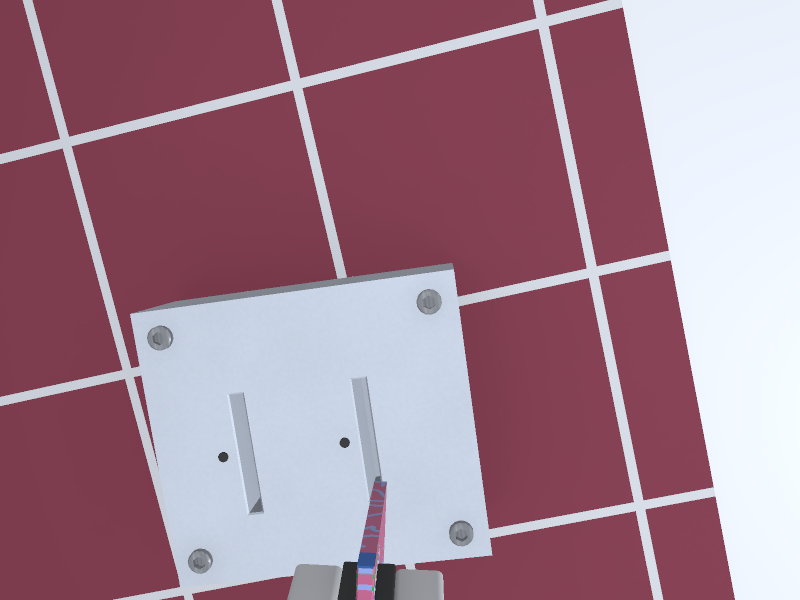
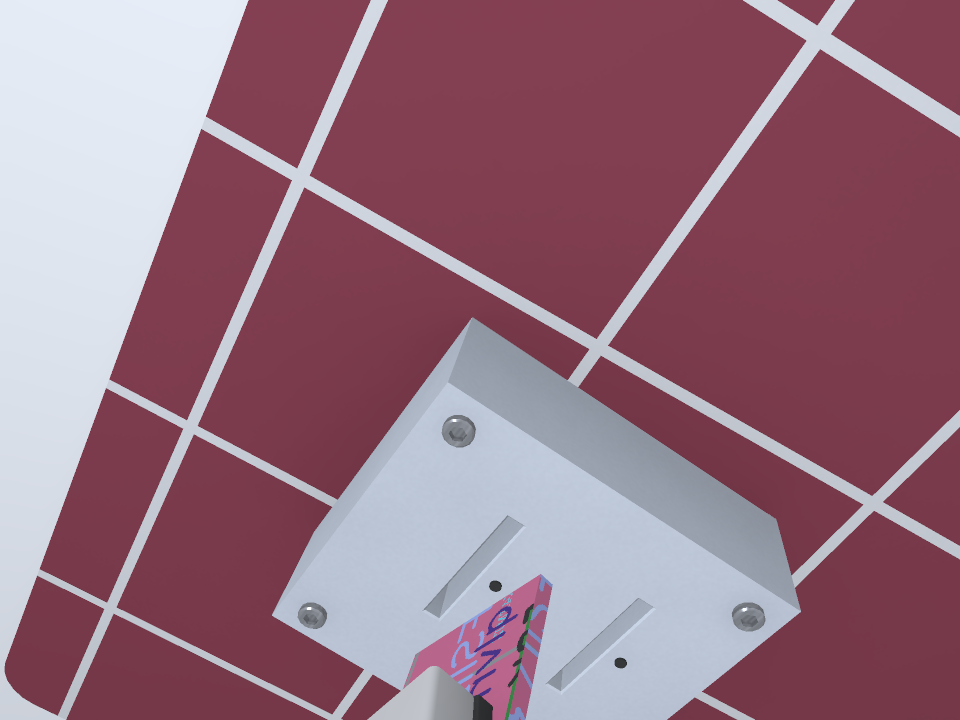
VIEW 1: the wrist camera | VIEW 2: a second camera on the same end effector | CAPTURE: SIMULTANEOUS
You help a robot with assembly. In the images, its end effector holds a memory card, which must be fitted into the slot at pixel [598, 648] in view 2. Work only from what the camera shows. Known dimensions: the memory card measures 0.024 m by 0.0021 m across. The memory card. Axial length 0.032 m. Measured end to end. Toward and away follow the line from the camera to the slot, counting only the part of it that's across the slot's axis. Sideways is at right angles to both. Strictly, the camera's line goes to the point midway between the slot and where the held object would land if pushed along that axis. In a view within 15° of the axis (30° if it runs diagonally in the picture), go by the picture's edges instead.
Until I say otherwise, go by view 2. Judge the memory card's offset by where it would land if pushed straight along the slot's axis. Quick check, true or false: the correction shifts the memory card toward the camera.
False
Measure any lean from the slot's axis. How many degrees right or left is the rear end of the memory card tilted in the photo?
4° left.
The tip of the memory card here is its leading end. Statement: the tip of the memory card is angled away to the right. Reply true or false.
true
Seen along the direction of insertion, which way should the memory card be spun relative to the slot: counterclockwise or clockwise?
It should be spun counterclockwise.
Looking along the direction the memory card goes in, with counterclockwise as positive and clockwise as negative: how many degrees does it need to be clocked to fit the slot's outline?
10°
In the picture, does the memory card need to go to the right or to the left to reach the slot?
It needs to go to the right.
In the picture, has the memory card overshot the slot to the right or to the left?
It has overshot to the left.
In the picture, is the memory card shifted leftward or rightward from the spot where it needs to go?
It's shifted leftward.
